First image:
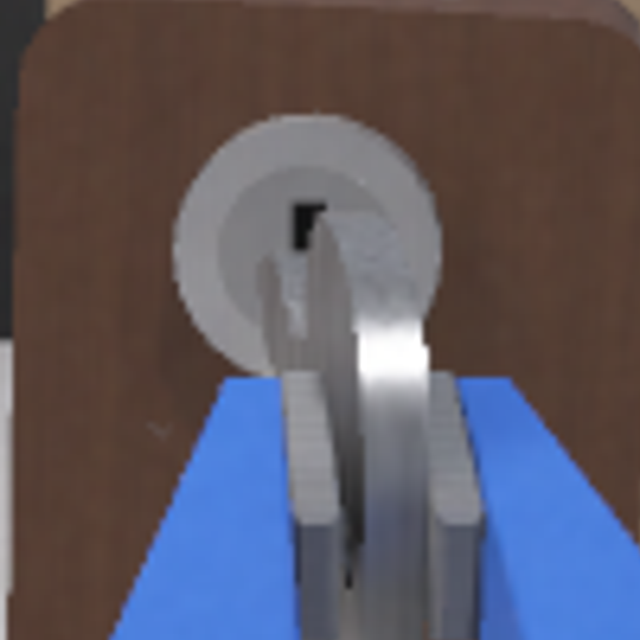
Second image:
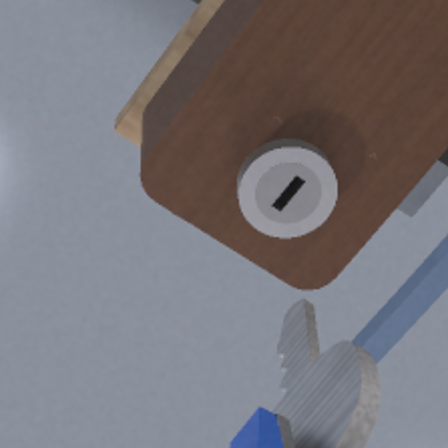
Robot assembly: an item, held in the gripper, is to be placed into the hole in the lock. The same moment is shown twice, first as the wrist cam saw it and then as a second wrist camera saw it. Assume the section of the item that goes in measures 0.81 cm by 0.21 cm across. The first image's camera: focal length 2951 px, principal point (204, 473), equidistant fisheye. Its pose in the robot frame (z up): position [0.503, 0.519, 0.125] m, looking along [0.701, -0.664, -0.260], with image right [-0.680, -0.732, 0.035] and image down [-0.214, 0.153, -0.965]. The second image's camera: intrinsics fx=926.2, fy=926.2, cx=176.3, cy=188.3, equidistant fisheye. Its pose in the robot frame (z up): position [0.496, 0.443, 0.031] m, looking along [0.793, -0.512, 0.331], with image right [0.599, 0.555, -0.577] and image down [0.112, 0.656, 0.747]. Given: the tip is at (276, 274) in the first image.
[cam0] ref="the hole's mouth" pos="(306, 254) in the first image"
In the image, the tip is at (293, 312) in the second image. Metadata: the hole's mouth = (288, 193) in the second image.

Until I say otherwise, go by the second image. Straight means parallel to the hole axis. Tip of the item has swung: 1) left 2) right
2

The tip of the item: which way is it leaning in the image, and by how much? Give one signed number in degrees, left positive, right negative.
-3°

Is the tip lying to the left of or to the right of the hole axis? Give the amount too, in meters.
0.0050 m left

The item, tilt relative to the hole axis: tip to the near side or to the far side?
Far side

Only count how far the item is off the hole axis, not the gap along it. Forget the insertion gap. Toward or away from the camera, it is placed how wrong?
Too far away from the camera

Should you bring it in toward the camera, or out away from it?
In toward the camera
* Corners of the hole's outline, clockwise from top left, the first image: (292, 199), (325, 201), (320, 308), (288, 306)
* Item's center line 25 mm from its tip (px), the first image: (319, 388)
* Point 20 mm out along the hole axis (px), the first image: (287, 305)
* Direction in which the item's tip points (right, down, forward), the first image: [-0.07, -0.32, 0.94]
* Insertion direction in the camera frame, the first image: [0.10, -0.26, 0.96]
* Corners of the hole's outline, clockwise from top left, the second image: (296, 175), (305, 181), (280, 211), (271, 205)
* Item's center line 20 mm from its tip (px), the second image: (297, 363)
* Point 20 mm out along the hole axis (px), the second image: (302, 238)
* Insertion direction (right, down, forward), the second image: [-0.02, -0.42, 0.91]
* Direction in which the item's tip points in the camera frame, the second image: [0.09, -0.27, 0.96]
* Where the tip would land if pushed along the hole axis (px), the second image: (269, 213)
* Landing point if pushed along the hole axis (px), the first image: (316, 179)

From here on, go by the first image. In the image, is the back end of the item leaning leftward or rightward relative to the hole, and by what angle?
Rightward, 10°

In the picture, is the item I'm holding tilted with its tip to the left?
Yes
